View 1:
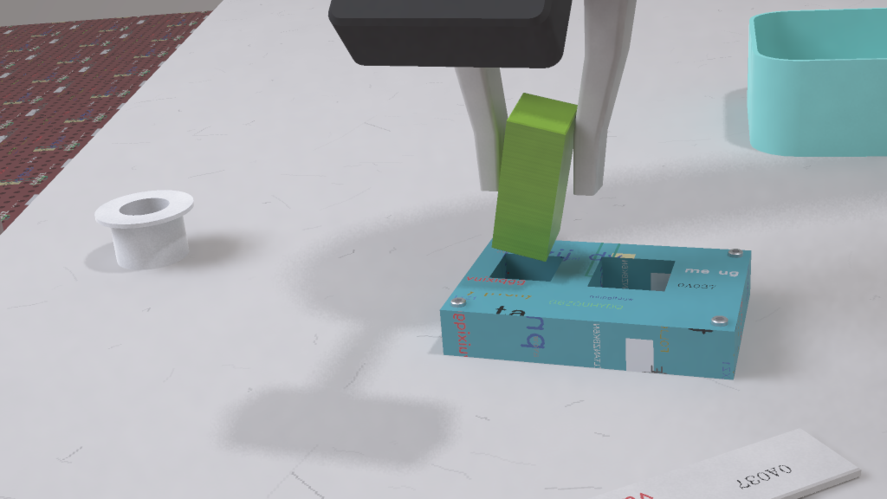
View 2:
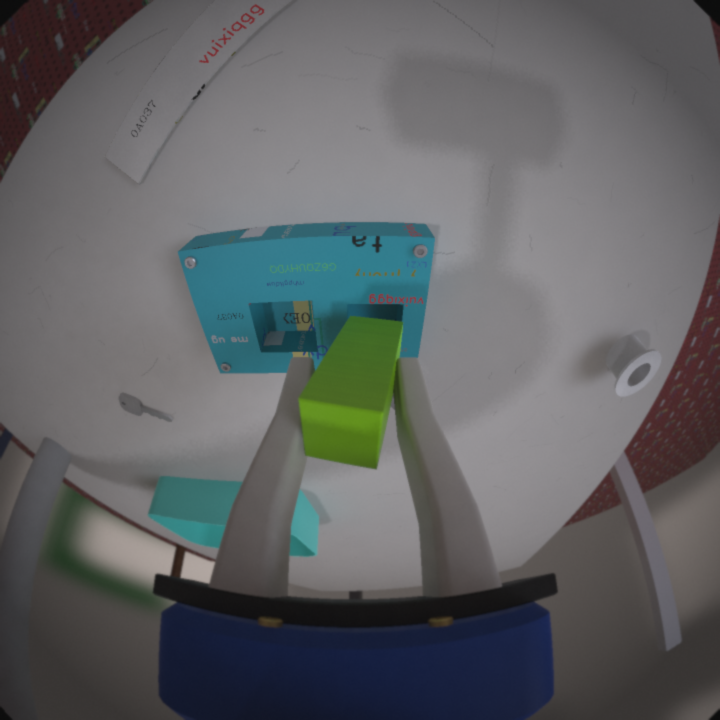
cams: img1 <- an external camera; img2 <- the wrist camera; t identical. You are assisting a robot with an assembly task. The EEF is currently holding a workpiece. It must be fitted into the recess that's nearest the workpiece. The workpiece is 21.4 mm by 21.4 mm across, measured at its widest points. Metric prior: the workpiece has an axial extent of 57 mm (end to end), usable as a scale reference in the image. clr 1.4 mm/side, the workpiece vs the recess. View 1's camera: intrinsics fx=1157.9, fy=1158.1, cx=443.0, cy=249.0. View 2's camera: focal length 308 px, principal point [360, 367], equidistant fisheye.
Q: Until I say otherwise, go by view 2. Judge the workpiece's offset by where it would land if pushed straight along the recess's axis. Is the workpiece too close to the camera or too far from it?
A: Too close

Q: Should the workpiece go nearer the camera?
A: No

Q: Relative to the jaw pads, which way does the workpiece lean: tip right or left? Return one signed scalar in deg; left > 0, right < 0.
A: -13

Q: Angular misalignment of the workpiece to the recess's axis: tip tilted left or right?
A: right

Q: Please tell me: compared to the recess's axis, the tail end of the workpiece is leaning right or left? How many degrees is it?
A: left, 11°

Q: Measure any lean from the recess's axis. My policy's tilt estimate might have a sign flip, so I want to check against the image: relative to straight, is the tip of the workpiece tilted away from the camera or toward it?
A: The tip is tilted away from the camera.

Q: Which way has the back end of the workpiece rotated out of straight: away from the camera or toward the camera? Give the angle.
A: Toward the camera, 14°
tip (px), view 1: [526, 239]
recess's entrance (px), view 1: [527, 267]
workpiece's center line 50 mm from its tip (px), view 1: [541, 129]
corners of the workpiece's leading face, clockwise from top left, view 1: [508, 218], [558, 231], [544, 261], [492, 248]
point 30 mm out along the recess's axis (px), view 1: [523, 194]
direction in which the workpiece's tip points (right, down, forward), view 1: [-0.07, 0.79, 0.61]
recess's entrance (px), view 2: [374, 327]
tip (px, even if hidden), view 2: [375, 342]
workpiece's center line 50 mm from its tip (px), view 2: [345, 420]
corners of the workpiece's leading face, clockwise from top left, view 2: [351, 316], [402, 322], [397, 366], [350, 360]
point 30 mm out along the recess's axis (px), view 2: [378, 374]
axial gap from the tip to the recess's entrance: 11.9 mm
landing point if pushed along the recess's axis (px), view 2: [373, 325]
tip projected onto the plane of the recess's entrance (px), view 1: [527, 268]

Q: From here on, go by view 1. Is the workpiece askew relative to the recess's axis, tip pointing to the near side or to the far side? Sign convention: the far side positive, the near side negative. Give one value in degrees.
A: +15
